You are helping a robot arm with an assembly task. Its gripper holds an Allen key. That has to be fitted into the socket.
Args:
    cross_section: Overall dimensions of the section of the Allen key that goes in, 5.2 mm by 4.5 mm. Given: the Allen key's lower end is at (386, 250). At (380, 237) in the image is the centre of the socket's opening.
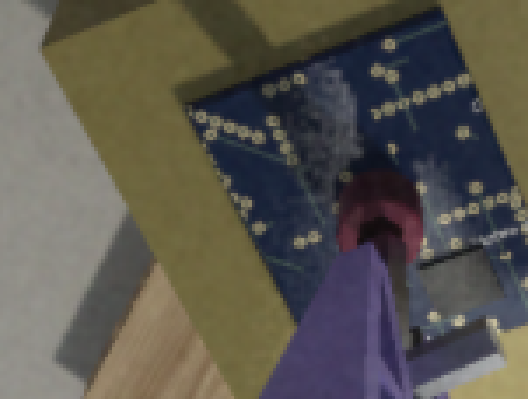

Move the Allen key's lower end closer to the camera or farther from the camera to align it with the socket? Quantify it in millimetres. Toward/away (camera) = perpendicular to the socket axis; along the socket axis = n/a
0.3 mm closer
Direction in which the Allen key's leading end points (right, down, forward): [0.02, -0.40, 0.92]
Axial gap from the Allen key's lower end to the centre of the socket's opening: 2.7 mm
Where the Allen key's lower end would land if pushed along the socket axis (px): (385, 239)
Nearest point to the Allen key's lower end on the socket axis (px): (380, 248)
